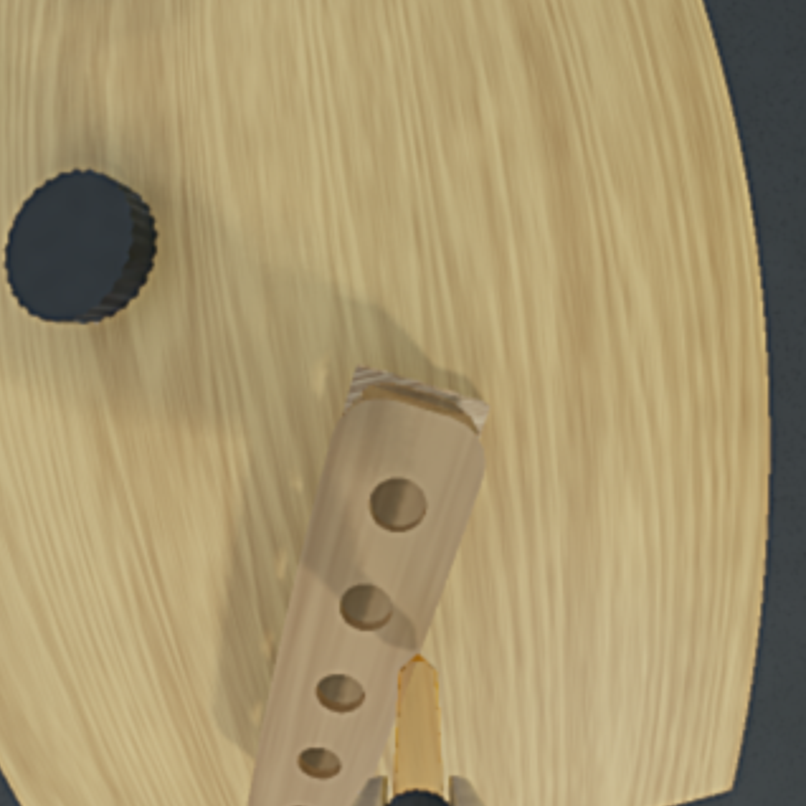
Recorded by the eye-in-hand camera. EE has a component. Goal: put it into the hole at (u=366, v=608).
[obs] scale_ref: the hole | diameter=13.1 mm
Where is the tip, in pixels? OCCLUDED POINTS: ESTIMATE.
(417, 657)
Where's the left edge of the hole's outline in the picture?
(339, 605)
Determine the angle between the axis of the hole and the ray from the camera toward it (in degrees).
28.9
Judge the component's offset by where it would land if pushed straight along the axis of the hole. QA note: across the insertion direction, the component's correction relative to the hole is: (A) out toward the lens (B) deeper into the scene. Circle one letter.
A
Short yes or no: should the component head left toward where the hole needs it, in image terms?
Yes
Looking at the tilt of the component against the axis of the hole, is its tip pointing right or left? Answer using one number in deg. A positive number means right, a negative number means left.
0.0
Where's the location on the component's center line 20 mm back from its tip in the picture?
(418, 707)
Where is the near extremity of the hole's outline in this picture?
(367, 584)
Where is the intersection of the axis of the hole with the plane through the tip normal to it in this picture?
(365, 613)
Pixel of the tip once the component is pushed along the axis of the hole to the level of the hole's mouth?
(417, 652)
